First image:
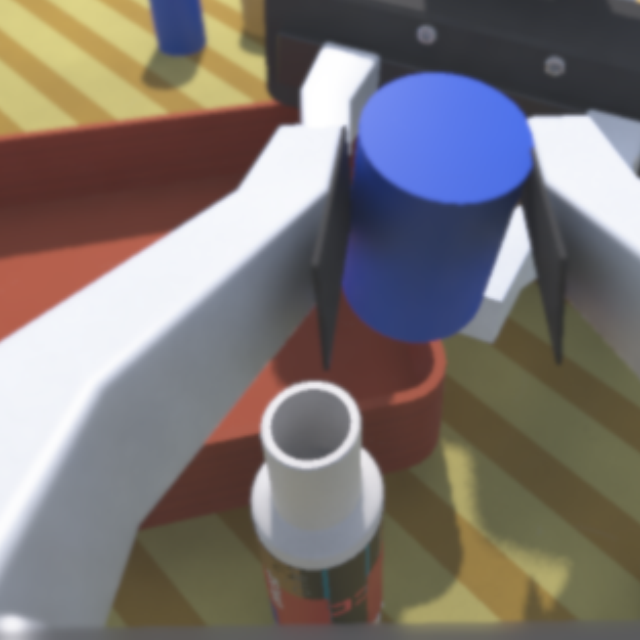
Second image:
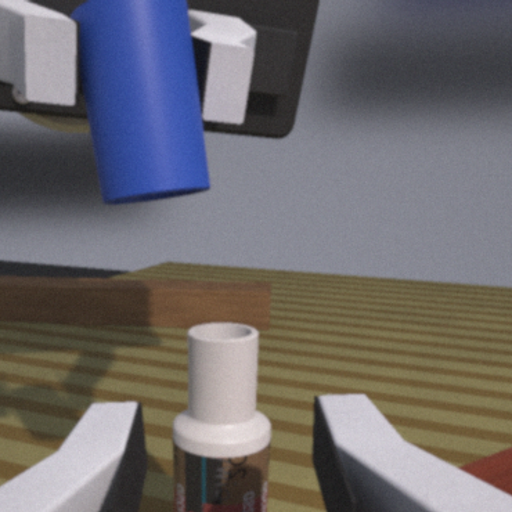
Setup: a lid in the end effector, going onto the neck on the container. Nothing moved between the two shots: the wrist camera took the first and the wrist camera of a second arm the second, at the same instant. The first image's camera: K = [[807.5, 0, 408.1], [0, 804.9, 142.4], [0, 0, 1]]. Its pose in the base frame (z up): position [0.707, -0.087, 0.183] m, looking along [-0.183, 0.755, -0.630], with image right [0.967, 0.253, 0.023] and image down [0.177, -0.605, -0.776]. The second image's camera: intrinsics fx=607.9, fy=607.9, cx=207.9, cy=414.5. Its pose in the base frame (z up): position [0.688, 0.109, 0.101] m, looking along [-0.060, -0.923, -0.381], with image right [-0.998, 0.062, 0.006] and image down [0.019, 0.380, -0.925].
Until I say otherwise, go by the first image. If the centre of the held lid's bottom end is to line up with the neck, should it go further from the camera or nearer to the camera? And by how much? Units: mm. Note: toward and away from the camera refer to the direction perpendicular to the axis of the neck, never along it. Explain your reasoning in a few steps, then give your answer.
The first image: lower end at [413, 279], neck at [310, 423]
The second image: lower end at [157, 197], neck at [223, 331]
Let g be the gap along the axis, d the offset away from the first image's camera, and s the offset to the right in the first image
s ≈ 15.8 mm
In the first image it looks 17.3 mm out along the axis: 0.53 g + 0.84 d - 0.09 s = 17.3
In the second image it looks 24.7 mm out along the axis: 0.97 g - 0.23 d - 0.1 s = 24.7
Solving: g = 28.2 mm, d = 4.5 mm
Answer: nearer, 4.5 mm

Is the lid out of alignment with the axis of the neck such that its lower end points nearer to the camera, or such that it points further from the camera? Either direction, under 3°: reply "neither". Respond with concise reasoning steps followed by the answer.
Lower end at [413, 279]
30 mm back along its center line: [447, 134]
If it were straight, that would be at [420, 109]
The difference has a component of 22.8 px nearer to the camera
At about 5.28 px/mm, that's 22.8 / 5.28 = 4.3 mm
Its tail end leans asin(4.3 / 30) = 8° that way, so its lower end points further from the camera
Answer: further

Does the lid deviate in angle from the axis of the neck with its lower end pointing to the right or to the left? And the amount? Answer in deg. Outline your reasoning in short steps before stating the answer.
Lower end at [413, 279]
30 mm back along its center line: [447, 134]
If it were straight, that would be at [420, 109]
The difference has a component of 24.1 px to the right
At about 8.55 px/mm, that's 24.1 / 8.55 = 2.8 mm
Its tail end leans asin(2.8 / 30) = 5° that way, so its lower end points to the left
Answer: left, 5°
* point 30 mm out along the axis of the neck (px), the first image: [299, 299]
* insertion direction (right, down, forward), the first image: [-0.02, 0.78, 0.63]
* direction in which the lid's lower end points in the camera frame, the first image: [-0.13, 0.68, 0.73]
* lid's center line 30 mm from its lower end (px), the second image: [129, 15]
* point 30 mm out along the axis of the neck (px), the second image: [225, 185]
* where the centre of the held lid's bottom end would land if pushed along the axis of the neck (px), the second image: [160, 343]
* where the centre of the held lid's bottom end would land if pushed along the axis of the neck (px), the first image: [408, 394]
